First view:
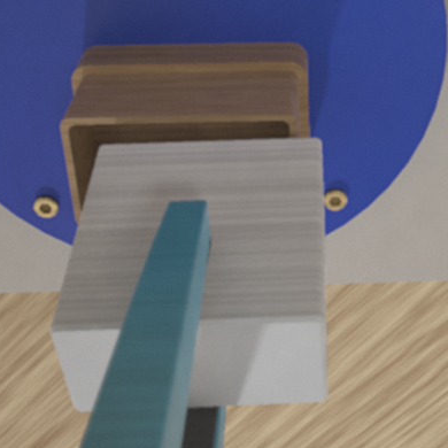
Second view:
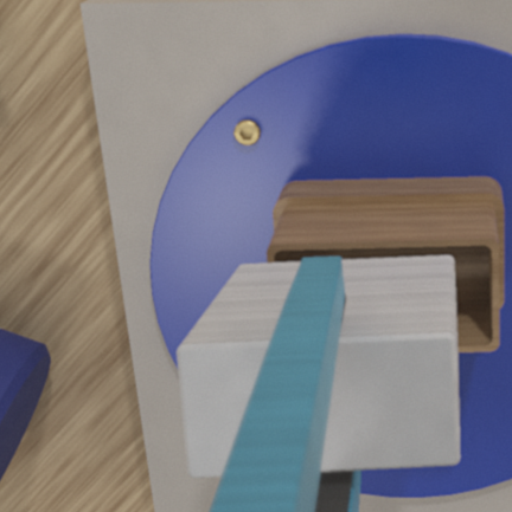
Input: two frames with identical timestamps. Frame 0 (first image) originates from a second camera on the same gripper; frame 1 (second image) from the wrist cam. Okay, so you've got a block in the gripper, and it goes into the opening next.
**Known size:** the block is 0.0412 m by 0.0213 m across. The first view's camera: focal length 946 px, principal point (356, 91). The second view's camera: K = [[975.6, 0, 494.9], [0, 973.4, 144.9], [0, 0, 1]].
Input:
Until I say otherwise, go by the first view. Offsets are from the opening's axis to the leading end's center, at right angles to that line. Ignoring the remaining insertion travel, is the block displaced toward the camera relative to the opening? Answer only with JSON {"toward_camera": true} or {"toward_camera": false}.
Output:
{"toward_camera": true}

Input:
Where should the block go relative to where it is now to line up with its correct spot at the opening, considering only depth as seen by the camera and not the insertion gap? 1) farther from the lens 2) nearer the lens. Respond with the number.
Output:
1

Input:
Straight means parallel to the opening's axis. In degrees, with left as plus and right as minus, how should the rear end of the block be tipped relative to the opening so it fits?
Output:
+2°

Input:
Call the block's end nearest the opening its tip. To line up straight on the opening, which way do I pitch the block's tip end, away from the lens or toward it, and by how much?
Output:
Away from the lens, 9°

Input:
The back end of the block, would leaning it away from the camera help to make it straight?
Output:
No

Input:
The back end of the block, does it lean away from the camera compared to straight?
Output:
Yes

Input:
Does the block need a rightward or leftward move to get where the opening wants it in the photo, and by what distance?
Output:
Leftward, 6.4 mm
